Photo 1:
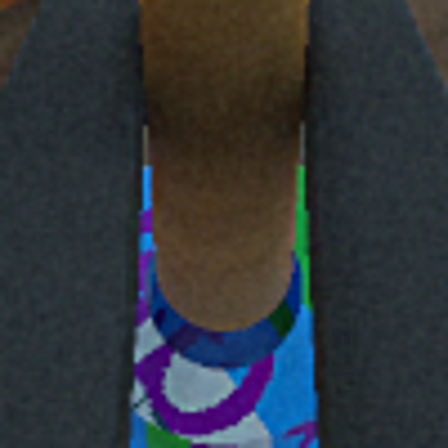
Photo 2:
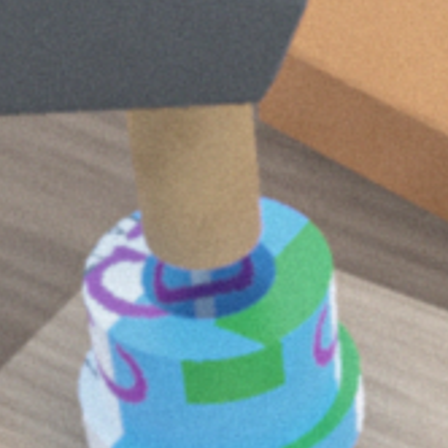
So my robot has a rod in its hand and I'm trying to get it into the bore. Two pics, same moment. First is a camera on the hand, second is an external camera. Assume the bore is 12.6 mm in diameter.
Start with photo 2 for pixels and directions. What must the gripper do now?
It's lined up and straight, so guide it straight in.
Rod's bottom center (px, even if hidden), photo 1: [223, 262]
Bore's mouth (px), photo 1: [223, 285]
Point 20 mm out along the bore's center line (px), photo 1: [223, 173]
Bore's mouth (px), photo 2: [208, 273]
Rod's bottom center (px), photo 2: [203, 236]
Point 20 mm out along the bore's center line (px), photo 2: [187, 99]
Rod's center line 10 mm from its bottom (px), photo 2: [193, 149]
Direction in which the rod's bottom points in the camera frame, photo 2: [0.02, 0.70, 0.71]
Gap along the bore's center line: 4.5 mm
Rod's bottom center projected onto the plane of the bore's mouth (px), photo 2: [208, 273]
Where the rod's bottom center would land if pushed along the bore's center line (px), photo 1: [223, 285]
